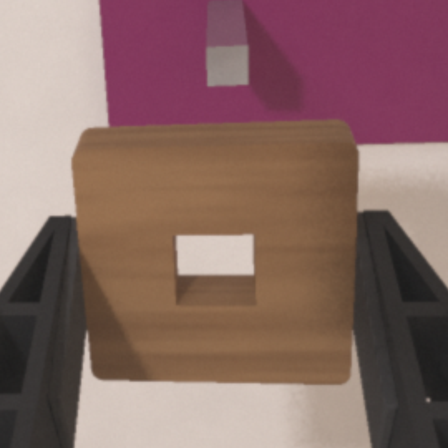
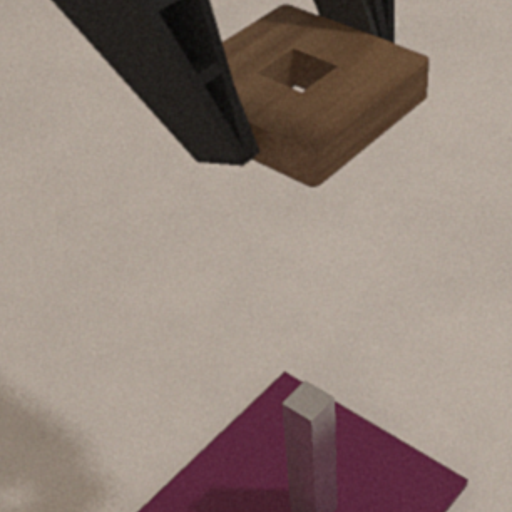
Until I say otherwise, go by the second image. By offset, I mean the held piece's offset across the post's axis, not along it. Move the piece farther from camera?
No
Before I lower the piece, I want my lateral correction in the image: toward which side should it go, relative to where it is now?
The left.
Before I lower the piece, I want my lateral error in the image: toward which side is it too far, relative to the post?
The right.
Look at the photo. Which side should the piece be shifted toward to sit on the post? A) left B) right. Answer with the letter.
A
